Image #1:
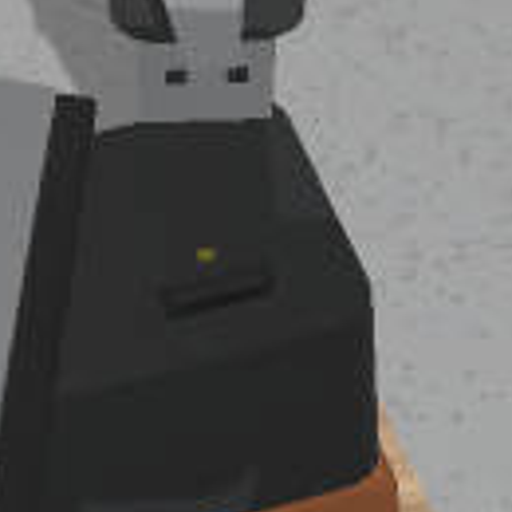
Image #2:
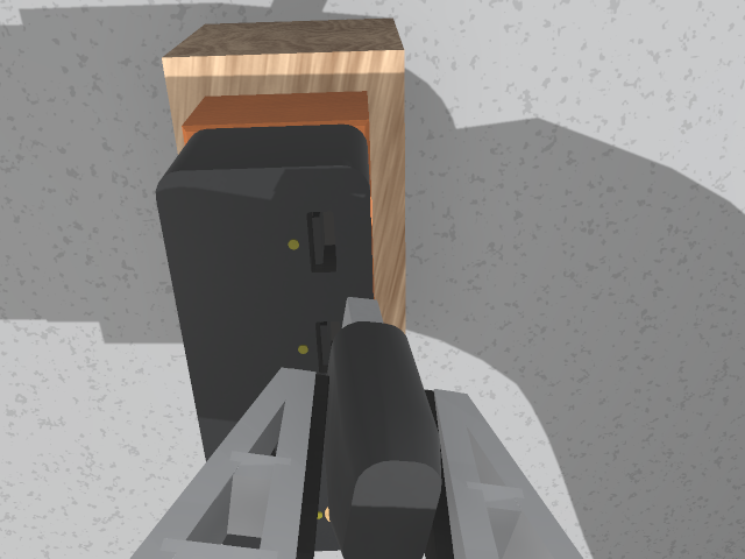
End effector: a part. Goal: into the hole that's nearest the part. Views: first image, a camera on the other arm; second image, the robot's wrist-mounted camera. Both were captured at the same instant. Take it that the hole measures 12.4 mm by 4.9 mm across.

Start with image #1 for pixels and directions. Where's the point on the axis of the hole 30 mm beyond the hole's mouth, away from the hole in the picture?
(194, 65)

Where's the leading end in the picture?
(204, 105)

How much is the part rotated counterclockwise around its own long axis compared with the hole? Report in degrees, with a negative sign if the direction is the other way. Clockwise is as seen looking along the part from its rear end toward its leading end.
-12

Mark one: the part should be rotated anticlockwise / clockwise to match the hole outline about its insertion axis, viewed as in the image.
anticlockwise

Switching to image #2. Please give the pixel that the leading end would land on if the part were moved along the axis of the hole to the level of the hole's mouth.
(355, 245)

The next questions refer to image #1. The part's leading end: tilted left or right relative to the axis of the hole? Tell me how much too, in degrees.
Left, 5 degrees

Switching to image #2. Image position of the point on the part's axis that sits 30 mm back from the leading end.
(381, 467)

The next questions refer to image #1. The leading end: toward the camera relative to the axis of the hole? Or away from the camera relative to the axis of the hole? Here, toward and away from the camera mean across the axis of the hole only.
Toward

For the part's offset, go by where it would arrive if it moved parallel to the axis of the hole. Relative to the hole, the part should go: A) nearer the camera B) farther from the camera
B

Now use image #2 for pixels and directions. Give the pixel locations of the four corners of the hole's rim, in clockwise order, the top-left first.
(306, 212), (333, 211), (337, 271), (311, 272)

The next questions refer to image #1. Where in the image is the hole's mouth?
(220, 290)

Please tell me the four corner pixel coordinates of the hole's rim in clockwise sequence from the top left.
(156, 288), (270, 259), (284, 291), (168, 320)

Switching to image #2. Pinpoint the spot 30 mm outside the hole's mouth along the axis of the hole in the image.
(313, 330)

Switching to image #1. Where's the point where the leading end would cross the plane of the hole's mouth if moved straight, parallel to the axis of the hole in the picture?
(229, 332)

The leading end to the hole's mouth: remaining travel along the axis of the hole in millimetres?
30 mm

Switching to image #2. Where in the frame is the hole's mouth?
(322, 242)

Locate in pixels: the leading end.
(355, 334)
